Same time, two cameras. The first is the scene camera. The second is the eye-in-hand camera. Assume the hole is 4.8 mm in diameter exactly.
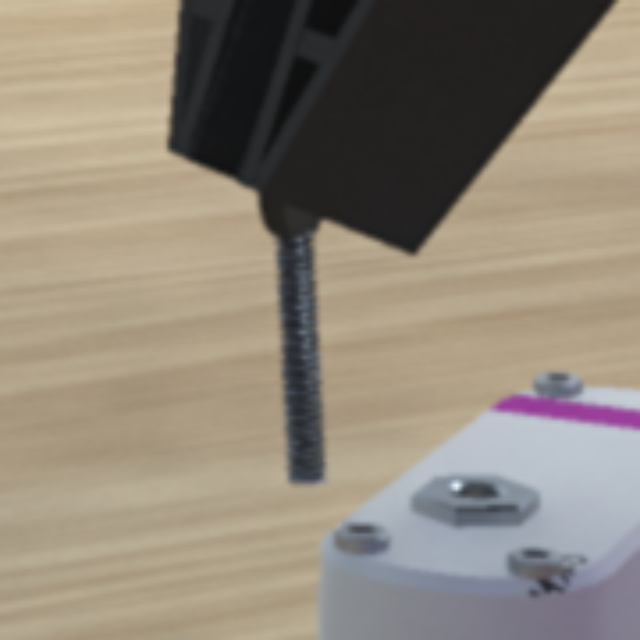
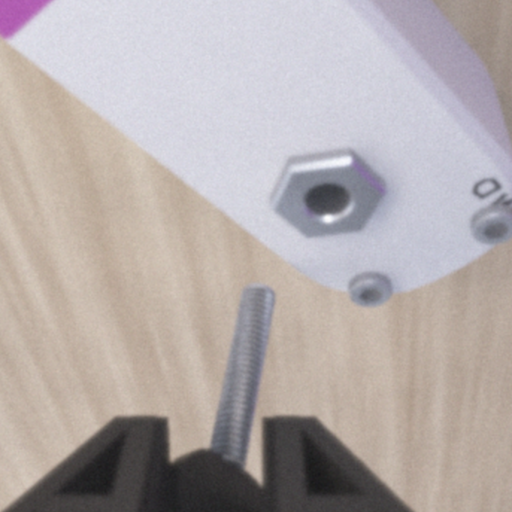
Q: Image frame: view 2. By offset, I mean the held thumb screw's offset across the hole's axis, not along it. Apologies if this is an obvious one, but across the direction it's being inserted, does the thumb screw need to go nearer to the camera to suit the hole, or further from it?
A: nearer
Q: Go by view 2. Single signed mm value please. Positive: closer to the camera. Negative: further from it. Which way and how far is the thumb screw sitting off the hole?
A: -13.6
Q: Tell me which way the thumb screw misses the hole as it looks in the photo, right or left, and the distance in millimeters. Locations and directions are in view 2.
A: Left, 7.8 millimeters
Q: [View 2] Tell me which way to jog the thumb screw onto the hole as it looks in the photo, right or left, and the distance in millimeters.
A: Right, 7.8 millimeters
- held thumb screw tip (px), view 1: (307, 482)
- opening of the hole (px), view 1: (476, 490)
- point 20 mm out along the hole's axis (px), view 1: (484, 274)
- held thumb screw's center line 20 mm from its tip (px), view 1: (295, 260)
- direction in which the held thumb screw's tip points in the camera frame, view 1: [0.03, 0.94, 0.34]
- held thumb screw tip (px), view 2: (259, 293)
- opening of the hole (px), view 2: (327, 202)
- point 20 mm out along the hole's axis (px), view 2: (340, 361)
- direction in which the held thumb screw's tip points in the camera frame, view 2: [0.15, -0.72, 0.68]
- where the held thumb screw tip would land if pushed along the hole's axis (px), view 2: (259, 290)
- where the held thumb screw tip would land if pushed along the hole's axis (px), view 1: (307, 486)
